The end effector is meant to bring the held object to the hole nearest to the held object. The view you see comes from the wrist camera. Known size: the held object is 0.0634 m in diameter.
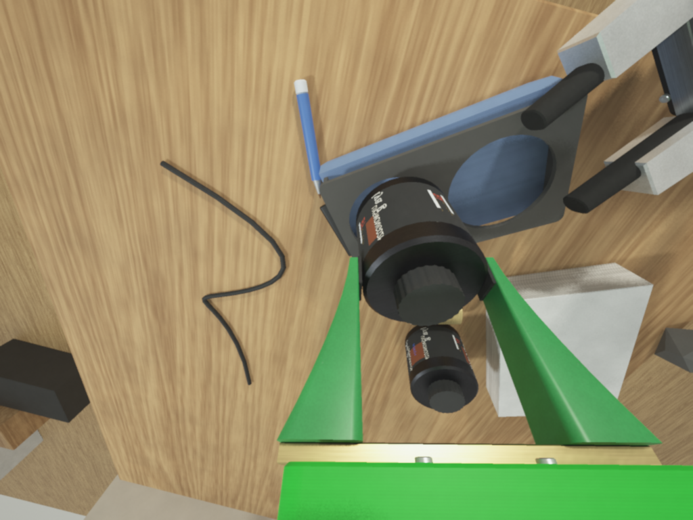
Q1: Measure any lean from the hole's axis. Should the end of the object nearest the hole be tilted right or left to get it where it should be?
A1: right
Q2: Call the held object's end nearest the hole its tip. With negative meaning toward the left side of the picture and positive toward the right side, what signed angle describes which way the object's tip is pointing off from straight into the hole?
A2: -2°
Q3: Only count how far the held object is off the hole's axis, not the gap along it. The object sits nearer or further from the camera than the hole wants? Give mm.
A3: Nearer, 6.7 mm.
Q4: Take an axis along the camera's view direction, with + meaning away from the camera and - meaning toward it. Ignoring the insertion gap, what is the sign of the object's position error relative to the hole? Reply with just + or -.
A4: -
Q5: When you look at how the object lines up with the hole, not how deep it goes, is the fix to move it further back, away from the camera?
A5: Yes
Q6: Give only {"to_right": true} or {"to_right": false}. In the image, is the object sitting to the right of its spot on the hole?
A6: {"to_right": true}
